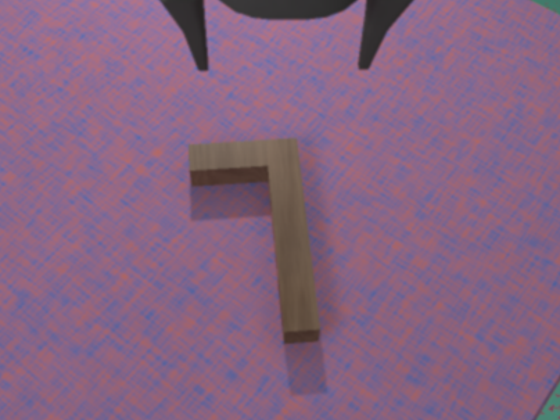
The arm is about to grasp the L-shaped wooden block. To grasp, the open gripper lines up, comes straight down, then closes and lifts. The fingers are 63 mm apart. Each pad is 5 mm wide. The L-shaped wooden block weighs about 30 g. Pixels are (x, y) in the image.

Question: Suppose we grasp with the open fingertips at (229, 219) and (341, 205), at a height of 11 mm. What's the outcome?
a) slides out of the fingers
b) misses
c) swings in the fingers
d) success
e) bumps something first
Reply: d
